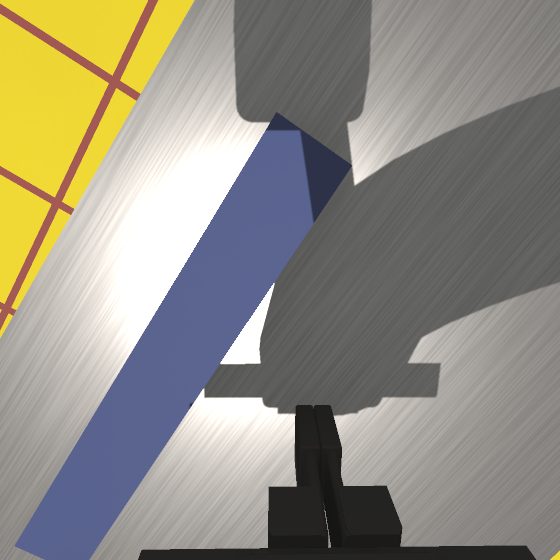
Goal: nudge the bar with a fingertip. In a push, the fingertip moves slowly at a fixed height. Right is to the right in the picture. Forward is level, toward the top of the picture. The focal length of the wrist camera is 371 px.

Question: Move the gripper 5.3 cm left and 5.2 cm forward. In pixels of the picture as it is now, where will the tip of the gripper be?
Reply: [157, 298]

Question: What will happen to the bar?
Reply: It slides, and turns counterclockwise by about 25° (seen from above).

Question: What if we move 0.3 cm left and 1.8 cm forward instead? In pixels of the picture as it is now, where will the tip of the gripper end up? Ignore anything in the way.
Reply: [305, 388]

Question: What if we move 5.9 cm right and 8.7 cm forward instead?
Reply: [504, 192]
